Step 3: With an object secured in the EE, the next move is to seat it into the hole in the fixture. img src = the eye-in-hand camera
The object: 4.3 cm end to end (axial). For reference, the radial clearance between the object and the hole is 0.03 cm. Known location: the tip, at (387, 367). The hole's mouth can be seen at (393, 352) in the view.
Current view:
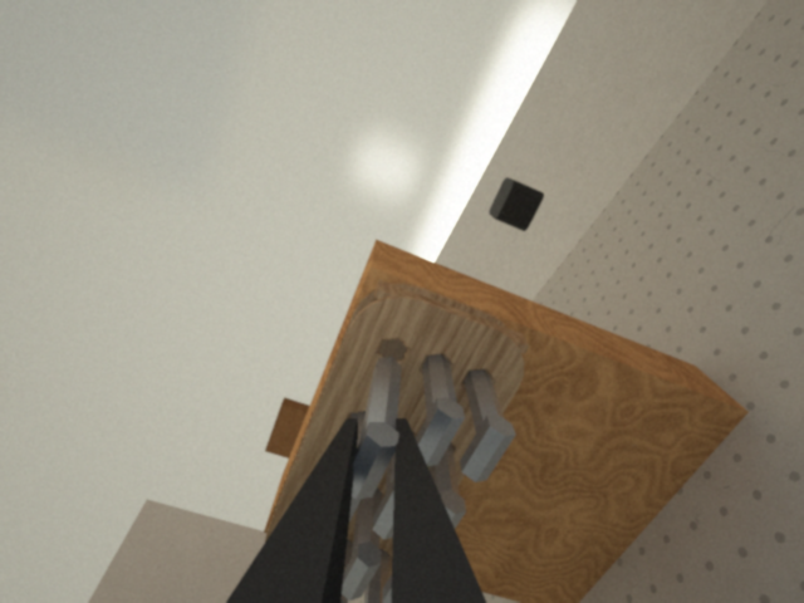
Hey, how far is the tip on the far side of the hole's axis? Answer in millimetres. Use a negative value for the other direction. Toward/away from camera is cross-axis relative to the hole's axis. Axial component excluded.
4
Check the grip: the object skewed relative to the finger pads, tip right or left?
right
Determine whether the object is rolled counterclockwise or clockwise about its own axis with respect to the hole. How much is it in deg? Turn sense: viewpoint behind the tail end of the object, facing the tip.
0 degrees
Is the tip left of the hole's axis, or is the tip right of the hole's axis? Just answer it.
left
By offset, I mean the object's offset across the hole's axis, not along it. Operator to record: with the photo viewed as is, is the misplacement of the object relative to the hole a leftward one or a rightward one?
Leftward
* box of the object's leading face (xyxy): [376, 357, 399, 376]
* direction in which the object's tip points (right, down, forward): [0.04, -0.38, 0.92]
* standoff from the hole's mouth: 3 mm
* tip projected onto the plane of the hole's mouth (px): (388, 362)
